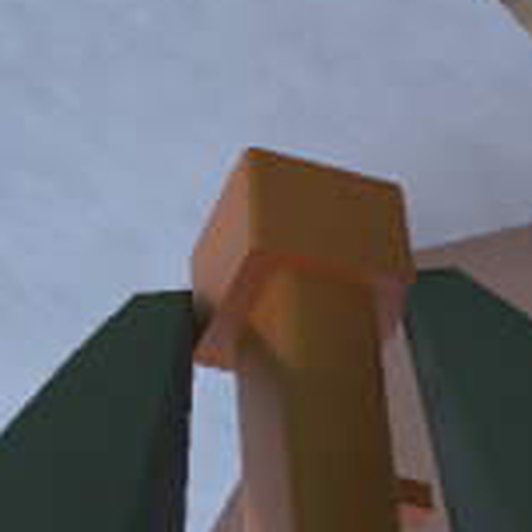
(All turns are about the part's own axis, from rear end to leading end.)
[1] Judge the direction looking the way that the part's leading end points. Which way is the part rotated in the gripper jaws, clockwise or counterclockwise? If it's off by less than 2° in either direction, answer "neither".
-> clockwise
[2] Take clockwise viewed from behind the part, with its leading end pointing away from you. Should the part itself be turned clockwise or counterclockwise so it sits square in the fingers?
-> counterclockwise
